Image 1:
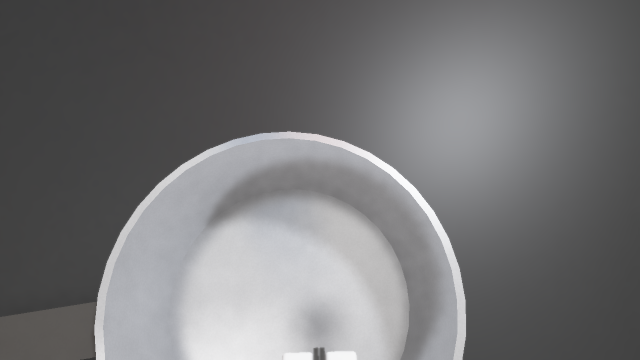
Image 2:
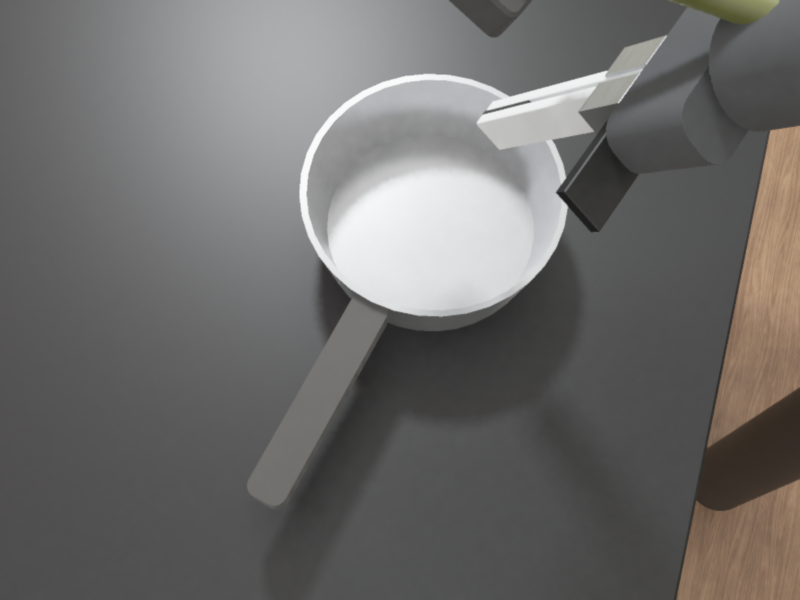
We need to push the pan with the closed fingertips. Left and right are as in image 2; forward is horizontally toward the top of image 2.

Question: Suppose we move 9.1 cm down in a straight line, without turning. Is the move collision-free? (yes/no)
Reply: yes
